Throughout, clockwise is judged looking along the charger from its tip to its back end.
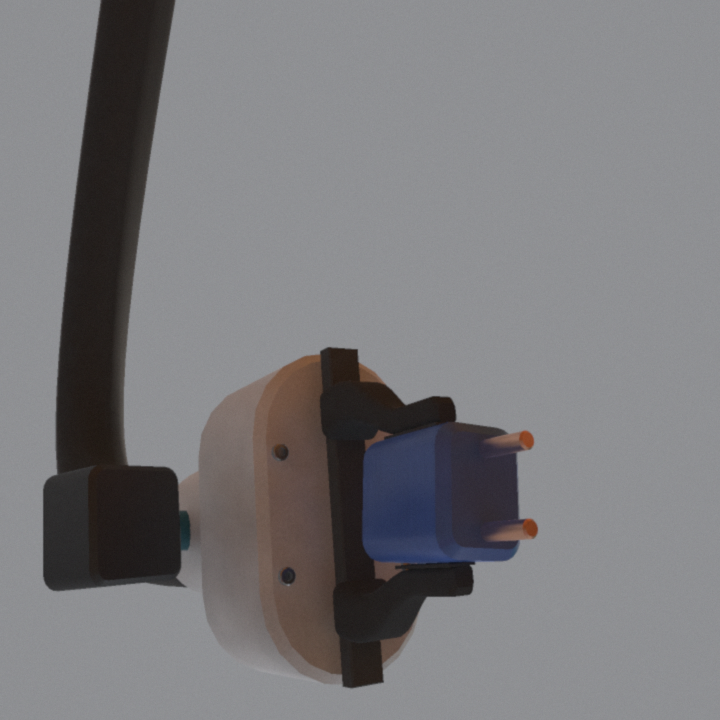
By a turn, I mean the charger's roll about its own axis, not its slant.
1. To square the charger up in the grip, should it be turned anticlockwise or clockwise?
anticlockwise
